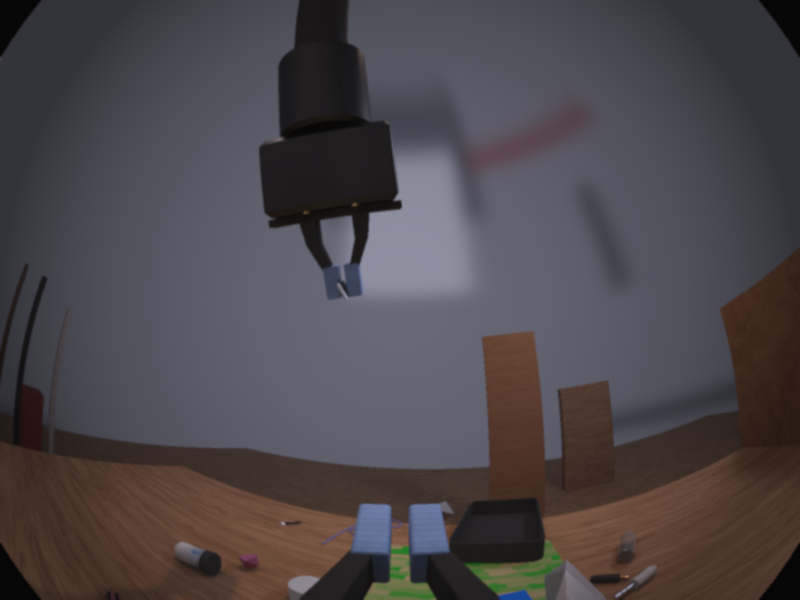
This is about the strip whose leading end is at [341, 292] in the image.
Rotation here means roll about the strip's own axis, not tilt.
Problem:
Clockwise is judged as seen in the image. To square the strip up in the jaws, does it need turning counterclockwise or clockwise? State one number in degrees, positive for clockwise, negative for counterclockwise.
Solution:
23
